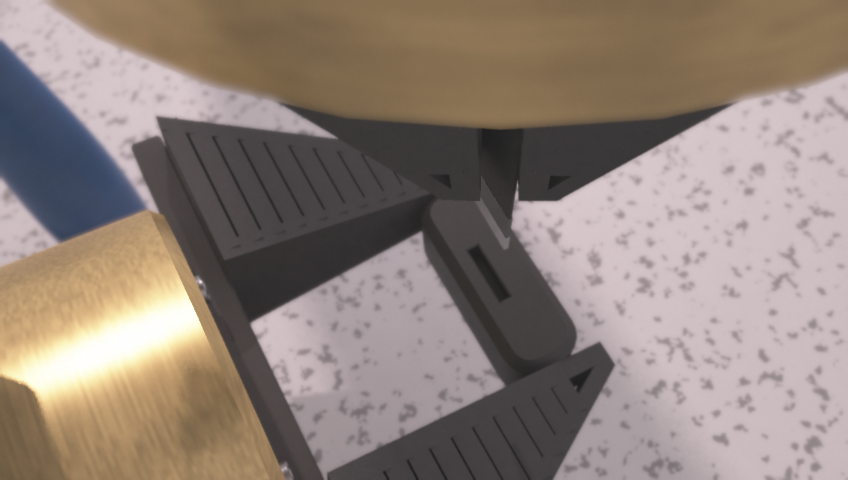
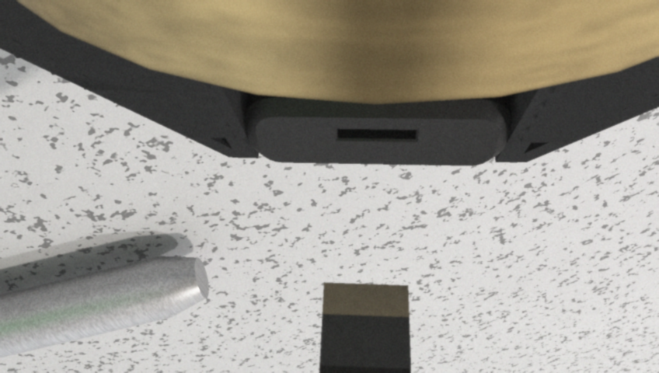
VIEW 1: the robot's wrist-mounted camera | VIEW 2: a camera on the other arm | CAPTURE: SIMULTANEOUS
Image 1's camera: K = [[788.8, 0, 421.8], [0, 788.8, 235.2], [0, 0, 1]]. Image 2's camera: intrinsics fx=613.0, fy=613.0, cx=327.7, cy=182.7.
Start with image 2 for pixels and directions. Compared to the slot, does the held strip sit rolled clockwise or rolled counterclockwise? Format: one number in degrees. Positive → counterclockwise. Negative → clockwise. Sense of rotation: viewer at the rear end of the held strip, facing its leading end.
-2
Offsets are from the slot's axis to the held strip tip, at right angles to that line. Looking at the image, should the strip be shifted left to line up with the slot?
No
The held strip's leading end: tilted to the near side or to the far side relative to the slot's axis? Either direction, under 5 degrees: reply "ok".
ok
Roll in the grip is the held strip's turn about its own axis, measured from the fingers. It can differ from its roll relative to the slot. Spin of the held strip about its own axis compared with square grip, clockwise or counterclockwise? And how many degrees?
30 degrees counterclockwise
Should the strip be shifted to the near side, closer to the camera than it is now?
No
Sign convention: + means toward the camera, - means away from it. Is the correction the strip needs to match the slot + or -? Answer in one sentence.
The correction is -.
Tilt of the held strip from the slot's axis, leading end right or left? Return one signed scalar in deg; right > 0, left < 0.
-1
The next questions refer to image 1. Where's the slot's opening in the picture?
(488, 272)
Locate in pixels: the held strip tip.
(489, 222)
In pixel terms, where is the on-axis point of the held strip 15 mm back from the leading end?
(494, 172)
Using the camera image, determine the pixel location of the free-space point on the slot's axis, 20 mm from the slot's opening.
(492, 226)
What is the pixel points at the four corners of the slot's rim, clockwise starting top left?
(467, 250), (477, 244), (510, 296), (500, 301)
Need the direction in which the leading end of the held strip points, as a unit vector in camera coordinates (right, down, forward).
[0.03, 0.43, 0.90]
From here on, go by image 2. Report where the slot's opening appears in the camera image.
(376, 135)
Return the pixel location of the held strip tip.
(365, 285)
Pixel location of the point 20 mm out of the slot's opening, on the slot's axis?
(374, 256)
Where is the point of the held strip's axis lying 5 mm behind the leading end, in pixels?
(365, 324)
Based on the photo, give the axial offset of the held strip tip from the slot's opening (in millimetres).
24.7
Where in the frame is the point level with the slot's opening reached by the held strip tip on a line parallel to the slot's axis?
(370, 129)
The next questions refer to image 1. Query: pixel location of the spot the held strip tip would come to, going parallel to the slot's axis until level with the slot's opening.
(485, 280)
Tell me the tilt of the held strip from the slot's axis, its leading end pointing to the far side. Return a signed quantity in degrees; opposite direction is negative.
-1
